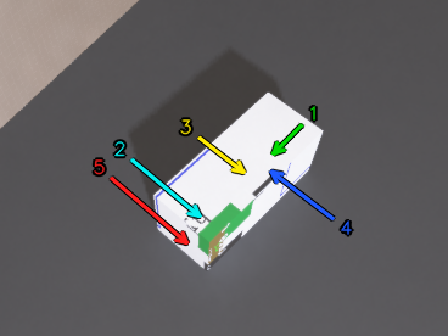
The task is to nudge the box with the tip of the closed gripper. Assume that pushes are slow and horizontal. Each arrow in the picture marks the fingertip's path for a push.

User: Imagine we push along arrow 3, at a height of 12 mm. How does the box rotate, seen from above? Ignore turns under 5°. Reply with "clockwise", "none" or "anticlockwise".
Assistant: clockwise
